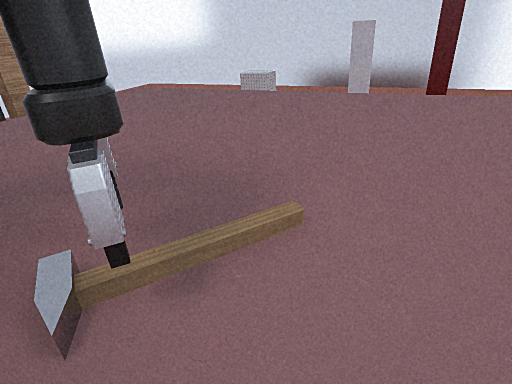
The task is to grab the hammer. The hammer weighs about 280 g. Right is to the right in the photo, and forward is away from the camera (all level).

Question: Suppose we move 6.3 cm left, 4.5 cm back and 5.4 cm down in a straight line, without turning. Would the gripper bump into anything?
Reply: Yes
